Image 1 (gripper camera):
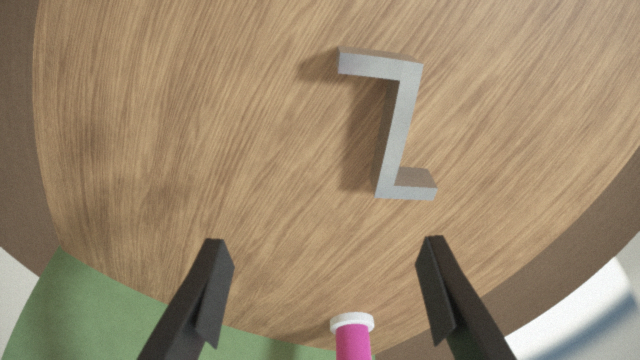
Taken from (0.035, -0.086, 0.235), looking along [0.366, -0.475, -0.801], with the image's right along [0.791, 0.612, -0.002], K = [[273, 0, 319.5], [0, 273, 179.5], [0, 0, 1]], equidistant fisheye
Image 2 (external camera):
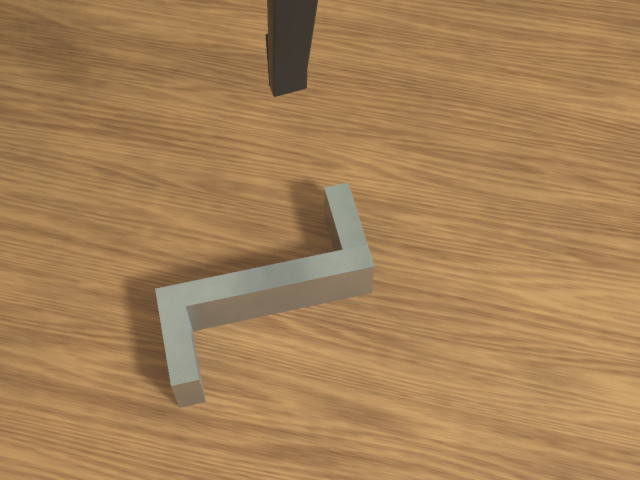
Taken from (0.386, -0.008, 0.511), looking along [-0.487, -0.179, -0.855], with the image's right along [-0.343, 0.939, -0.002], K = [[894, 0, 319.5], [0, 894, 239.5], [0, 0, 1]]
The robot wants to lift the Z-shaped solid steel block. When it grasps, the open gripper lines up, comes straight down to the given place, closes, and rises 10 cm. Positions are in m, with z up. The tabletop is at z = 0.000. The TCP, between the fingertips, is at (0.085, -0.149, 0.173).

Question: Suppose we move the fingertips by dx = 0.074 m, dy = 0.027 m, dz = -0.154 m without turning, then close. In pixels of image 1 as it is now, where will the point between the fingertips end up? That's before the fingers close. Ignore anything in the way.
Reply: (404, 129)

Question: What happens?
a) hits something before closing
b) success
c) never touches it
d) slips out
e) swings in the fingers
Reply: b

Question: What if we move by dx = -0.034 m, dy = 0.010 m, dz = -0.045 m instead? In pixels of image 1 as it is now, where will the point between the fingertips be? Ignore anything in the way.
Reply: (275, 129)

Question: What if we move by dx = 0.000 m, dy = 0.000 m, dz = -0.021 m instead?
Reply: (324, 215)
